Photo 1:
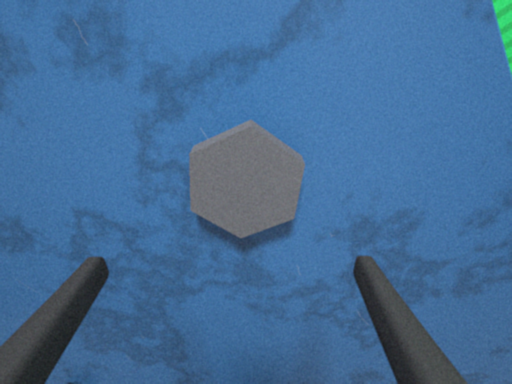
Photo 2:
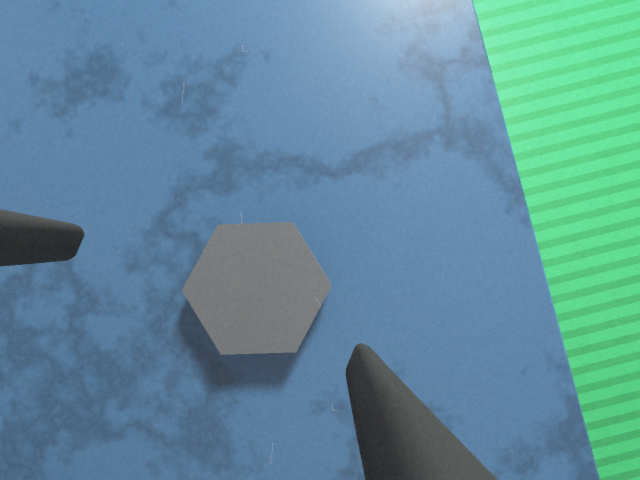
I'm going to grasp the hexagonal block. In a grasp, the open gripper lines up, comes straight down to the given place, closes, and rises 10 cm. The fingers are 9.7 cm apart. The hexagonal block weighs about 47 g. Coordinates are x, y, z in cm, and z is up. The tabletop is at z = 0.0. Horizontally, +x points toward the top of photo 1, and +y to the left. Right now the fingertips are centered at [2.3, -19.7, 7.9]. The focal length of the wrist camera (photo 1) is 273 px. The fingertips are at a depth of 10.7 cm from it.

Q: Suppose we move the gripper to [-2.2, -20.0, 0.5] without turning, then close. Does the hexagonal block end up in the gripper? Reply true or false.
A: false
